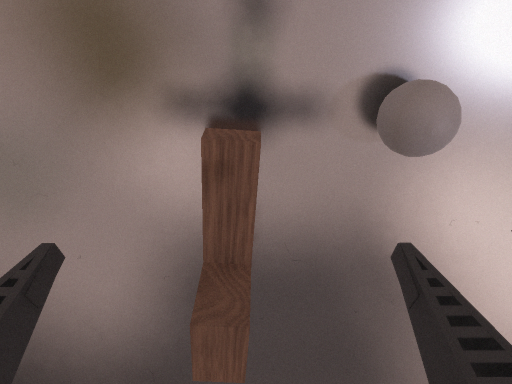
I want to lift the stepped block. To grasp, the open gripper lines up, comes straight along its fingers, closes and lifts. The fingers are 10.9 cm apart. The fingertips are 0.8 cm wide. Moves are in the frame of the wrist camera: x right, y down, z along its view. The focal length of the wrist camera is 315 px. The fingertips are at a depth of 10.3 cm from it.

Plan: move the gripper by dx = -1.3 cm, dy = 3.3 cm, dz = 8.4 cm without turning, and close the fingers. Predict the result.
It's held firmly, and lifts cleanly.

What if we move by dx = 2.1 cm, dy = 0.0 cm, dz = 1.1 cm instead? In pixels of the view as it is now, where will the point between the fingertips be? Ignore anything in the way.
[287, 245]

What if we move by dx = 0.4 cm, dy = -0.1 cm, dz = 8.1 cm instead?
[246, 222]

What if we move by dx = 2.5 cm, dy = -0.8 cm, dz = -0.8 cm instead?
[306, 229]

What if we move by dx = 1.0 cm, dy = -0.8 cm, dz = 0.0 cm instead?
[257, 226]

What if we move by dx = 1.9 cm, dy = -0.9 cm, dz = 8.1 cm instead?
[273, 209]

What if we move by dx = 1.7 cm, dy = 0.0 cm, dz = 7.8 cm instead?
[269, 225]

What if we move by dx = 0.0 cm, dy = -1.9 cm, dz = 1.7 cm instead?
[230, 190]

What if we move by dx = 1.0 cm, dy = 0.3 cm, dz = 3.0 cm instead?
[256, 245]
